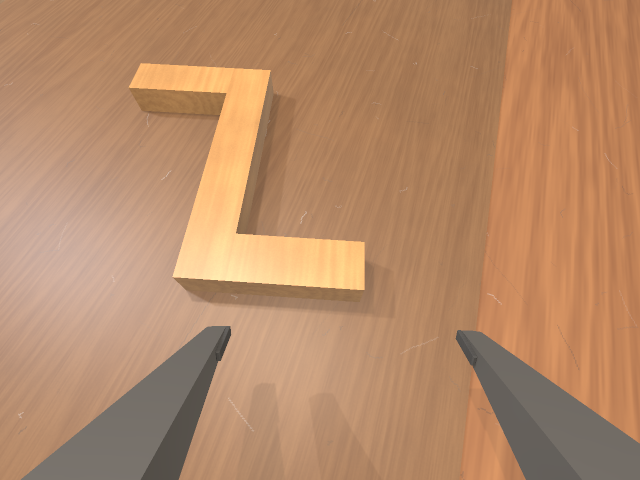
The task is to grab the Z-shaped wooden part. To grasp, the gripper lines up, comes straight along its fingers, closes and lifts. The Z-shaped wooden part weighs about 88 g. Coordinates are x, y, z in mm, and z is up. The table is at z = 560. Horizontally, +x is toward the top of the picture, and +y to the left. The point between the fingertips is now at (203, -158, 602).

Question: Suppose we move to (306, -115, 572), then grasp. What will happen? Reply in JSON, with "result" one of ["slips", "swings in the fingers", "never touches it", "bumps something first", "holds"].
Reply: {"result": "holds"}
